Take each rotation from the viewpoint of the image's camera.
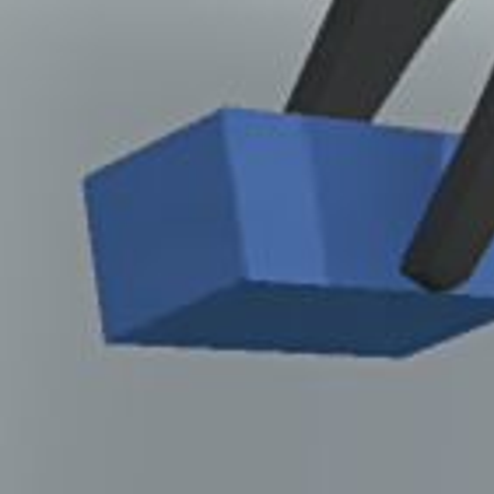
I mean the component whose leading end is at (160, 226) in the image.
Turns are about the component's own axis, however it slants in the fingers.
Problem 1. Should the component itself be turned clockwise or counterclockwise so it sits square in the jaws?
Clockwise

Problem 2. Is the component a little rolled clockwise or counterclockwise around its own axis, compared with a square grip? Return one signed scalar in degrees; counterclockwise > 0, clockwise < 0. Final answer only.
16
